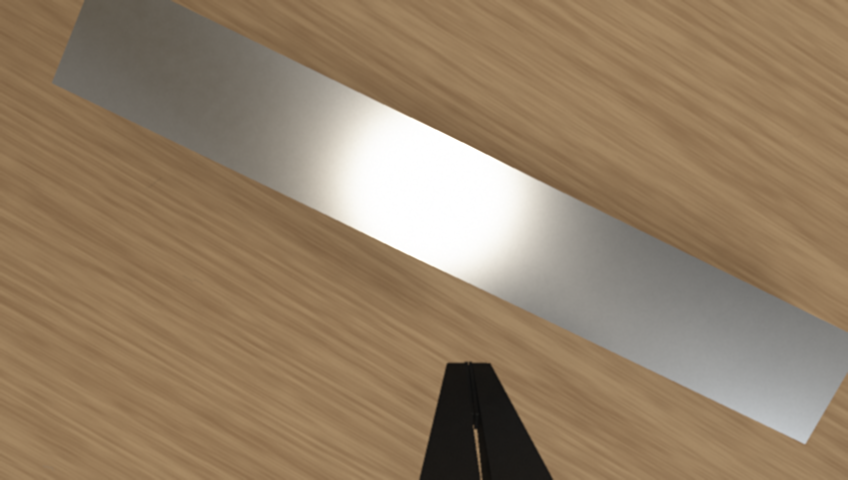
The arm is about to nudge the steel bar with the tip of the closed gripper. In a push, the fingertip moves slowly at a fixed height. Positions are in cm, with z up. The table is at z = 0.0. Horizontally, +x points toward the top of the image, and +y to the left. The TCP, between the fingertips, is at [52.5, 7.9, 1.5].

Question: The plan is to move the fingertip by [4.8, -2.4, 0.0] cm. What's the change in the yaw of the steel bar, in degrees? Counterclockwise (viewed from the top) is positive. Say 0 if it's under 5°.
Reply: 22

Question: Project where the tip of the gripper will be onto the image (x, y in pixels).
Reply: [573, 169]

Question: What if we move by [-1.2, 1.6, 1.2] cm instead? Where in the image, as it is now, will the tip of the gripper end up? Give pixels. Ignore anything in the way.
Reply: [399, 438]
